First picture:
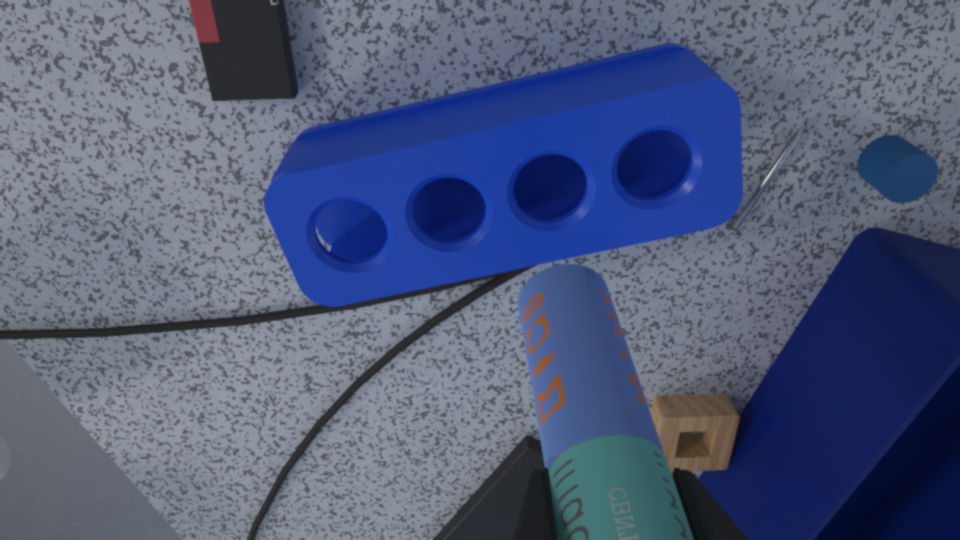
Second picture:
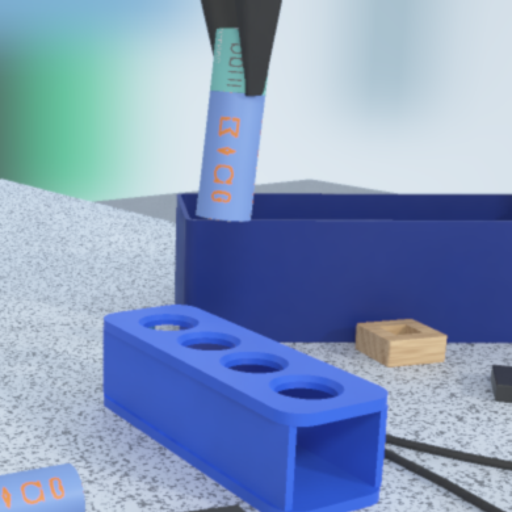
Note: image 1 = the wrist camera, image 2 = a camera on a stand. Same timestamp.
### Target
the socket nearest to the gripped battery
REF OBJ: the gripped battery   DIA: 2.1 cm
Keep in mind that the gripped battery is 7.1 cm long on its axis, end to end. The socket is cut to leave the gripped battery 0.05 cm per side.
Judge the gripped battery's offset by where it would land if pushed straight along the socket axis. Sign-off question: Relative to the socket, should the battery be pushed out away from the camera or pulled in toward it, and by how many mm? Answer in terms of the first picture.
In toward the camera, 2.3 mm
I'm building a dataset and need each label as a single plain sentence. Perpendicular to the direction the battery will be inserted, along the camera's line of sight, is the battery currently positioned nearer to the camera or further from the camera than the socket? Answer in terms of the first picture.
It is positioned further from the camera.
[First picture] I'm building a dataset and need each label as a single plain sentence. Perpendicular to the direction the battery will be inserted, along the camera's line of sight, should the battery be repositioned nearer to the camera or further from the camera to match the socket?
It should be repositioned nearer to the camera.
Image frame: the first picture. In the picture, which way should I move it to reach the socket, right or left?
right
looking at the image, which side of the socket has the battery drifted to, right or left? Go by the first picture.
left
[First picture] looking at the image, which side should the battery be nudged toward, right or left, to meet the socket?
right
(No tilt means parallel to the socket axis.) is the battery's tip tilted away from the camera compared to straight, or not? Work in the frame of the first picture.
no
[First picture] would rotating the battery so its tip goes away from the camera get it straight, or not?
yes
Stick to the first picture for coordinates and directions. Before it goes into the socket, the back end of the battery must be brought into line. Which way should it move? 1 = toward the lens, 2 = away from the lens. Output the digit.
1
